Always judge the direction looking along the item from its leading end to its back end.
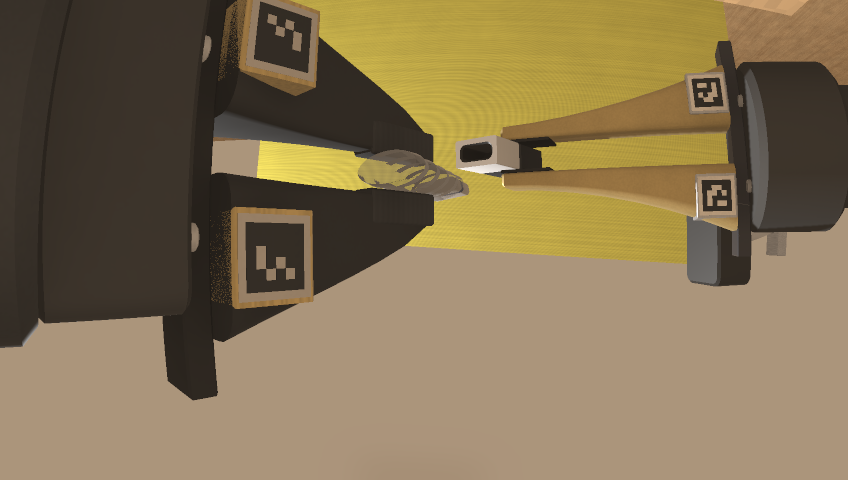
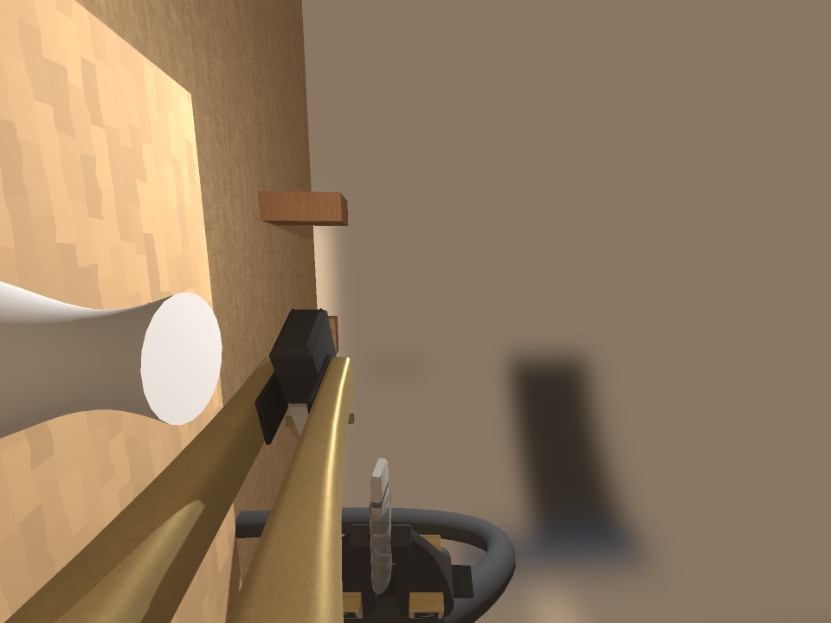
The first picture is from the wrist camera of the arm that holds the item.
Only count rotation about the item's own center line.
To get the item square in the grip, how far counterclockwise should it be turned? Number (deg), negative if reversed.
9.5
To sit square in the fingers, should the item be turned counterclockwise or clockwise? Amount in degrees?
9.5° counterclockwise
